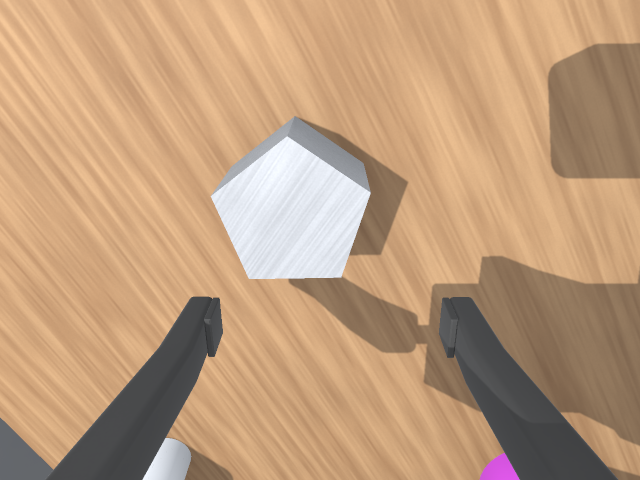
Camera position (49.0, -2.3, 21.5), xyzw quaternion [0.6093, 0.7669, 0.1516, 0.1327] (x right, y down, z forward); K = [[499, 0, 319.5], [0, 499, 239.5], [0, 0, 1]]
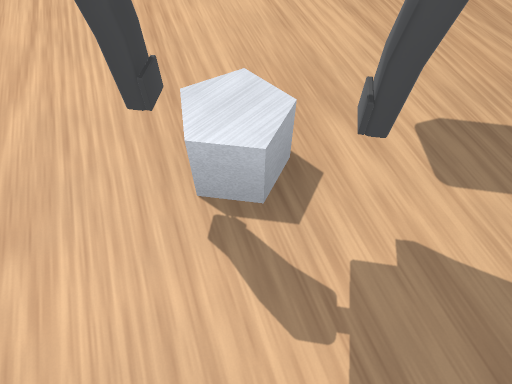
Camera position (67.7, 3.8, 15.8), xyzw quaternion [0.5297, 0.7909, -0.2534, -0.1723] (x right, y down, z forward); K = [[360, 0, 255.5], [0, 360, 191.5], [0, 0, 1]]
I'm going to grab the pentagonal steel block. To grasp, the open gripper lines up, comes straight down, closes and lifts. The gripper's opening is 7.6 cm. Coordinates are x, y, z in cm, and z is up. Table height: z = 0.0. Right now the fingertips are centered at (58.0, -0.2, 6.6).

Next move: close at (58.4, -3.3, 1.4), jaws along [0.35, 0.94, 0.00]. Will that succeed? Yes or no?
No
